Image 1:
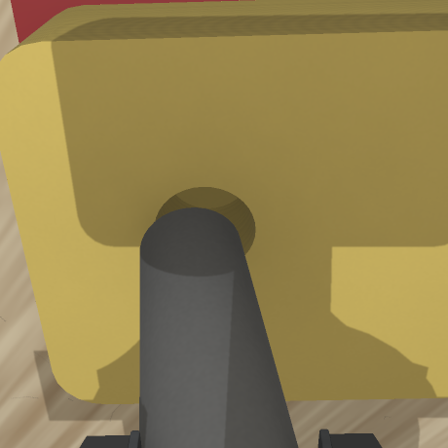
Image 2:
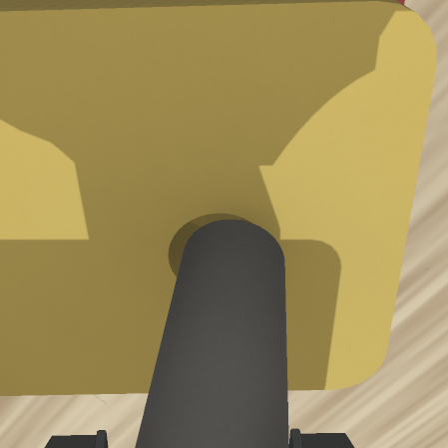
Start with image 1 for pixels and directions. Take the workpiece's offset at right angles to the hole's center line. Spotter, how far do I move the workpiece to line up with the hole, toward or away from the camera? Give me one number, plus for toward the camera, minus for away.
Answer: +2 mm
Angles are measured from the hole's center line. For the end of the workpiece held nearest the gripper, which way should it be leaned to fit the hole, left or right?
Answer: left
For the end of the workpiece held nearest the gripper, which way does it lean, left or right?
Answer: right
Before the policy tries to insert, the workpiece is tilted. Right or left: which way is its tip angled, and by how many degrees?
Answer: Left, 7.7 degrees
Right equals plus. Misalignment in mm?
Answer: -2 mm
